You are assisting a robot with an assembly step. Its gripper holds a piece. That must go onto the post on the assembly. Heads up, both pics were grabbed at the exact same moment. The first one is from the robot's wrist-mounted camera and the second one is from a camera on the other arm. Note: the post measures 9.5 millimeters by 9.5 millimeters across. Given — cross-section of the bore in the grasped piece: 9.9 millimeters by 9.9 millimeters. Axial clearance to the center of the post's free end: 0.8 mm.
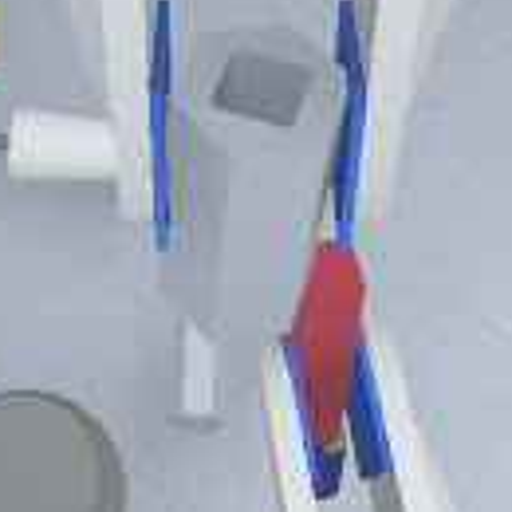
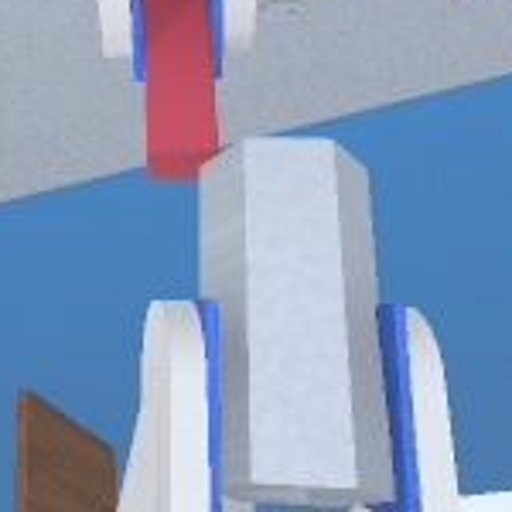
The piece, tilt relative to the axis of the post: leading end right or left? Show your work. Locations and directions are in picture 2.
Leading end at [282, 166]
30 mm back along its center line: [292, 401]
If it were straight, that would be at [308, 403]
The difference has a component of 16.0 px left
At about 8.58 px/mm, that's 16.0 / 8.58 = 1.9 mm
Its rear end leans asin(1.9 / 30) = 4° that way, so its leading end points right
=> right
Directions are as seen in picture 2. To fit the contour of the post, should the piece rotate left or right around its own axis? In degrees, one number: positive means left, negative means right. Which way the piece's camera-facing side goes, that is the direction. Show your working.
Across its leading end, its midline runs from [221, 150] to [341, 180]
Matched to the post, that would run from [211, 164] to [355, 168]
So it's rolled about 29° right
=> +29
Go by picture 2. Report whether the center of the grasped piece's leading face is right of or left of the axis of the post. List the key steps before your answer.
Leading end at [282, 166], post at [182, 165]
Gap along the axis ≈ 0.8 mm
Pushed straight on, it lands at [282, 160]
Its miss has a component of 99.3 px right
Scale that way ≈ 7.52 px/mm
Offset = 99.3 / 7.52 = 13.2 mm
=> right
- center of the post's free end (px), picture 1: [325, 268]
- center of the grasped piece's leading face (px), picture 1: [234, 281]
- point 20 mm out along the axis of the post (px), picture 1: [336, 180]
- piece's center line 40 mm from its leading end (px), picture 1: [262, 88]
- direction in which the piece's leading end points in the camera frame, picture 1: [-0.03, 0.63, 0.78]
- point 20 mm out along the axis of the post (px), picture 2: [191, 314]
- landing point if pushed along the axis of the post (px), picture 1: [234, 284]
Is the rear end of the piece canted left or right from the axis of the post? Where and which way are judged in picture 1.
right
